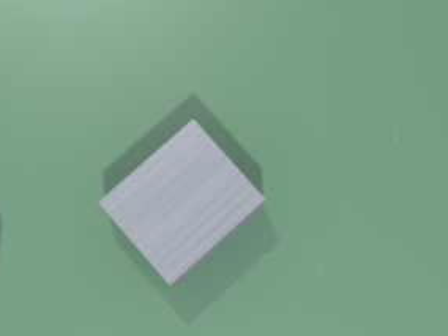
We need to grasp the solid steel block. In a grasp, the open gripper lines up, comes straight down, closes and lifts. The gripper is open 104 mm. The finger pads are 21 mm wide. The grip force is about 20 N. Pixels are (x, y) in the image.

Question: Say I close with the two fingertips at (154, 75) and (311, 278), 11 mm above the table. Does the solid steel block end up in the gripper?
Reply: Yes.
